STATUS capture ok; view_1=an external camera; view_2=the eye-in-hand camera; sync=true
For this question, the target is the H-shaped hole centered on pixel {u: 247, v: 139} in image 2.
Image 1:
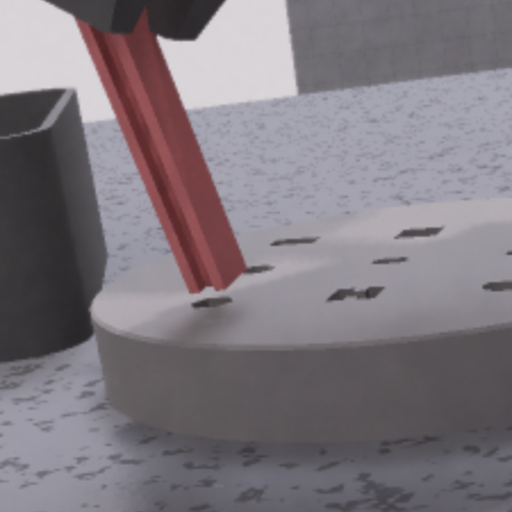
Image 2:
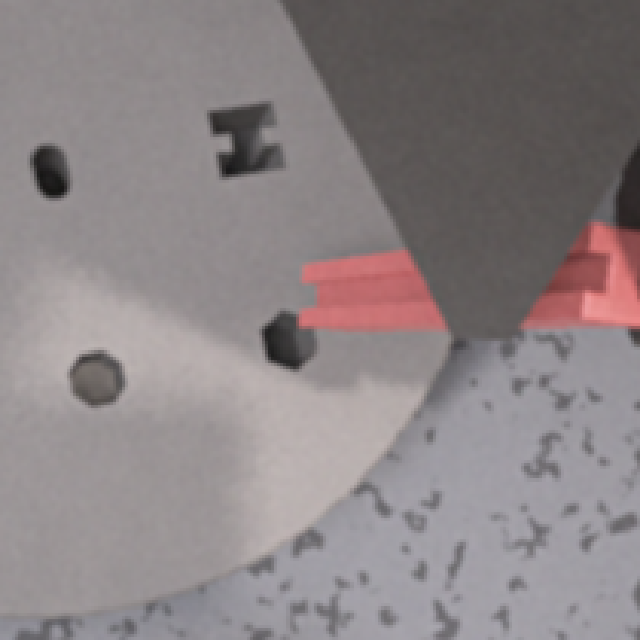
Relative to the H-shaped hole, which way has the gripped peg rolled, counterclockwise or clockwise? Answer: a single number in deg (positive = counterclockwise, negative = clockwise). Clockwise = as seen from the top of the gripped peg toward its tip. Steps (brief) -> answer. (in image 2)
Across its tip, its midline runs from [324, 329] to [329, 268]
Matched to the H-shaped hole, that would run from [331, 329] to [322, 268]
So it's rolled about 15° clockwise
Answer: -15
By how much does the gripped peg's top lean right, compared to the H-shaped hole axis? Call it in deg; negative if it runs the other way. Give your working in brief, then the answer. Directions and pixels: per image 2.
Tip at [327, 299]
50 mm back along its center line: [567, 280]
If it were straight, that would be at [458, 207]
The difference has a component of 116.7 px right
At about 10.3 px/mm, that's 116.7 / 10.3 = 11.3 mm
Its top leans asin(11.3 / 50) = 13° that way, so its tip points left
Answer: 13
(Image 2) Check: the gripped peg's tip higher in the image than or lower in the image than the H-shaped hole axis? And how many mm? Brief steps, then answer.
Tip at [327, 299], H-shaped hole at [247, 139]
Gap along the axis ≈ 4.7 mm
Pushed straight in, it lands at [319, 304]
Its miss has a component of 161.7 px down in the image
Scale that way ≈ 7.37 px/mm
Offset = 161.7 / 7.37 = 21.9 mm
Answer: 21.9 mm lower
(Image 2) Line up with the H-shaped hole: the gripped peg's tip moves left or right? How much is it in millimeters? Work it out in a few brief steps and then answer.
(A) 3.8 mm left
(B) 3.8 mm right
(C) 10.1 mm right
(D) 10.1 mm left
Tip at [327, 299], H-shaped hole at [247, 139]
Gap along the axis ≈ 4.7 mm
Pushed straight in, it lands at [319, 304]
Its miss has a component of 72.4 px right
Scale that way ≈ 7.18 px/mm
Offset = 72.4 / 7.18 = 10.1 mm
Answer: D
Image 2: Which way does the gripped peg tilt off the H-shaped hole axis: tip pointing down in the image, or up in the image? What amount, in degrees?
7° up
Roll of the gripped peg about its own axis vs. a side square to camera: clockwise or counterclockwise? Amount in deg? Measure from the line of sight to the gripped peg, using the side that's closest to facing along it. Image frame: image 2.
10° clockwise
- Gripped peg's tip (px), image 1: [219, 282]
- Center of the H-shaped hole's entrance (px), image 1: [356, 293]
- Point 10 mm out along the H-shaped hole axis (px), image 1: [349, 236]
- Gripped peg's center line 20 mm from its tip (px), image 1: [175, 175]
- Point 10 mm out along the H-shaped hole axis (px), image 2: [260, 115]
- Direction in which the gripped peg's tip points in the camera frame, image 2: [-0.40, -0.14, 0.90]
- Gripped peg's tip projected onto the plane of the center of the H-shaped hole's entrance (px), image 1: [223, 308]
